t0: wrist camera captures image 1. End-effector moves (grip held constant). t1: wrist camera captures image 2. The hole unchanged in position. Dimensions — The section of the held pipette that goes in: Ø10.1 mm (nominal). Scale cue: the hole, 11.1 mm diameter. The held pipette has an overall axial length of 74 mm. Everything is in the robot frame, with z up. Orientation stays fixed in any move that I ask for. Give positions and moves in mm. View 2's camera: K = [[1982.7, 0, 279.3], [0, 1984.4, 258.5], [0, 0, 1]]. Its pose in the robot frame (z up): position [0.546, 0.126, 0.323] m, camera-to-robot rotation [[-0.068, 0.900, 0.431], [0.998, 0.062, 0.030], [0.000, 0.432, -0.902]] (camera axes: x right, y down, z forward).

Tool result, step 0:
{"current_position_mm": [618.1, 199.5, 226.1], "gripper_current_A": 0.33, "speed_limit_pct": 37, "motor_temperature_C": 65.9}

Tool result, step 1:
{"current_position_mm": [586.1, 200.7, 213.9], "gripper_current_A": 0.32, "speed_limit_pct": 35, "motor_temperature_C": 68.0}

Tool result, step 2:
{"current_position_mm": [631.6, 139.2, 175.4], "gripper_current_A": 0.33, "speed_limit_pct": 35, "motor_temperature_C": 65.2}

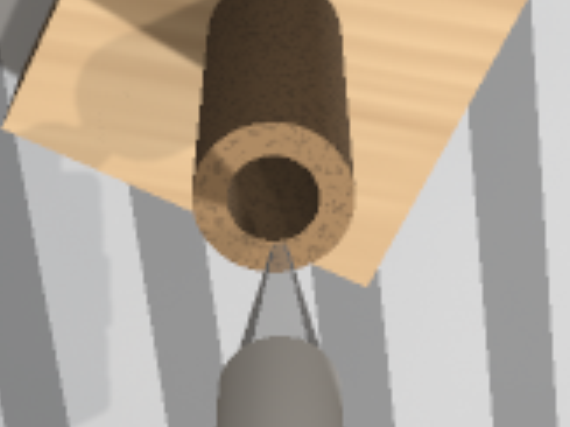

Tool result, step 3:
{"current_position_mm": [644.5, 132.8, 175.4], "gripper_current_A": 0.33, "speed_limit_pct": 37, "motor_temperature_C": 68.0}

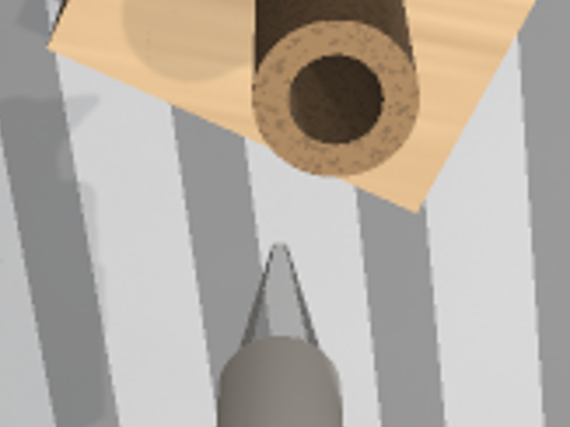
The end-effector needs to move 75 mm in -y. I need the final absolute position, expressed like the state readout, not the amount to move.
[644.5, 57.8, 175.4]
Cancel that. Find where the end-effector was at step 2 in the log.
[631.6, 139.2, 175.4]
